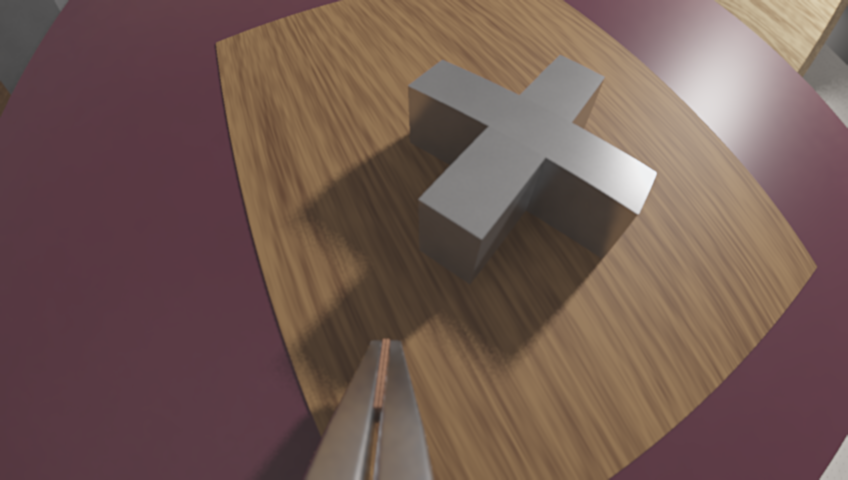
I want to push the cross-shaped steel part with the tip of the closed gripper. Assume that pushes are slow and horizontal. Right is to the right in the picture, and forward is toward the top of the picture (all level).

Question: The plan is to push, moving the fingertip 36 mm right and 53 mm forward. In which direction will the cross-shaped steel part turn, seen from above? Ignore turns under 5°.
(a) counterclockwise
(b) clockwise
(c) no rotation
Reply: c

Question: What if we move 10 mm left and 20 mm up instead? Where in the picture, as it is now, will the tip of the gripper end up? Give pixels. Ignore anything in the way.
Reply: (339, 325)

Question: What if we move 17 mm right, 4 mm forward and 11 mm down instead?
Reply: (445, 343)

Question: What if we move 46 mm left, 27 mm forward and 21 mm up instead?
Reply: (225, 226)

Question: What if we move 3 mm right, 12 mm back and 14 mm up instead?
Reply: (392, 380)
